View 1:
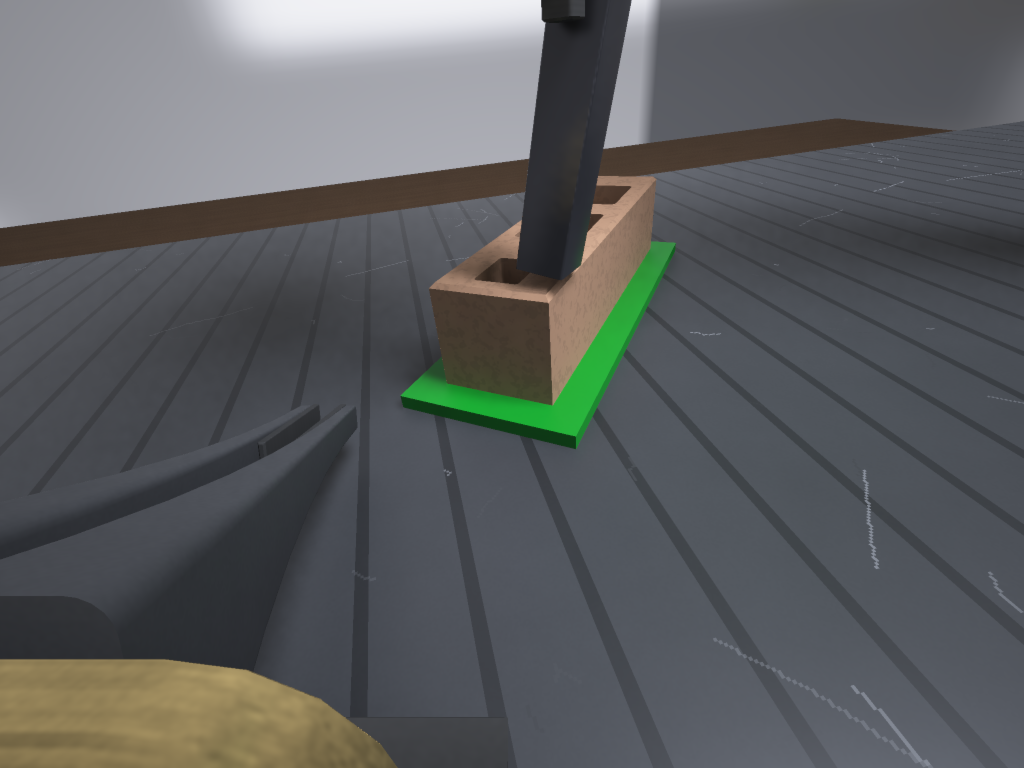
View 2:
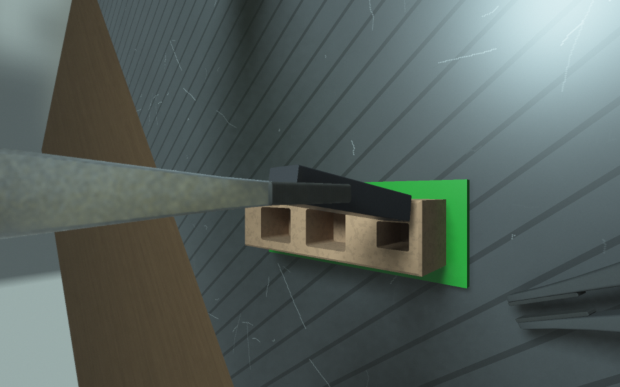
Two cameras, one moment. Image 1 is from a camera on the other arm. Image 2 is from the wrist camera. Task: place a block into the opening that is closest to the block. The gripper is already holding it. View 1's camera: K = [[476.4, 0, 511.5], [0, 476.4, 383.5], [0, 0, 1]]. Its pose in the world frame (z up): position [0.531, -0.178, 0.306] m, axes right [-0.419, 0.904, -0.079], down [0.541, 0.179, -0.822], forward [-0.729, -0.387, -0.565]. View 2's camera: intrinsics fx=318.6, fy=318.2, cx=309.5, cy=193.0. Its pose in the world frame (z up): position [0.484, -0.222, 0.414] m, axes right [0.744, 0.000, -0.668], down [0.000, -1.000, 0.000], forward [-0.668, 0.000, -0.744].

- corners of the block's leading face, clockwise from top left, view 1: (515, 268), (539, 254), (581, 264), (561, 280)
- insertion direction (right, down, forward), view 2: [0.67, 0.00, 0.74]
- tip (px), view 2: (395, 208)
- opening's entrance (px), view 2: (392, 235)
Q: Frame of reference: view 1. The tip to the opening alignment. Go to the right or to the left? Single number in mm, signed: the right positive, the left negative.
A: -12.9
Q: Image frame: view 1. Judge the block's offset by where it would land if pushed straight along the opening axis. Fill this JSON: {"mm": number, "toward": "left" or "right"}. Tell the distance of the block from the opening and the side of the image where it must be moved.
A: {"mm": 12.9, "toward": "left"}
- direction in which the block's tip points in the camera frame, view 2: [0.75, 0.15, 0.64]
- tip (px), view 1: (549, 266)
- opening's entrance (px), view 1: (508, 270)
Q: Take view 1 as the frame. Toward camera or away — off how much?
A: 10.3 mm toward the camera.
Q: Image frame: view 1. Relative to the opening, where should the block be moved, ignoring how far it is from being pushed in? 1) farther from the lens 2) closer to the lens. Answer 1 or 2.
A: 1
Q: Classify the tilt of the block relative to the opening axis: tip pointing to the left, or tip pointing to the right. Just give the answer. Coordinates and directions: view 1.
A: left
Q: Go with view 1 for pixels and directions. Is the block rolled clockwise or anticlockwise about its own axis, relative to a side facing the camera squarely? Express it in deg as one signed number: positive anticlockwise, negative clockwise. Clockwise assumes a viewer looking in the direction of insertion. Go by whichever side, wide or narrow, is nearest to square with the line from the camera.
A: -18
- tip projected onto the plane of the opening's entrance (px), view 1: (550, 279)
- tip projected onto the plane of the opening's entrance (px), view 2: (398, 207)
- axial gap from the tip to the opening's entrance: 4.0 mm
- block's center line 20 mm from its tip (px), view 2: (372, 203)
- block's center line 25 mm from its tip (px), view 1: (563, 178)
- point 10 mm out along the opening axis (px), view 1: (505, 239)
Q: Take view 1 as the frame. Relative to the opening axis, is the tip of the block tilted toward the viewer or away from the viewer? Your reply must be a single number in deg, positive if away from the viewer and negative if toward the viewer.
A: -3
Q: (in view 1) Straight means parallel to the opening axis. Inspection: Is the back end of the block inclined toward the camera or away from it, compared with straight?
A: The back end is inclined 3° away from the camera.
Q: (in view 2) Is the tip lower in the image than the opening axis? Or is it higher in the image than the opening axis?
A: higher
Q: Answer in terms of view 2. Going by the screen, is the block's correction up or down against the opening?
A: The correction is down on the screen.
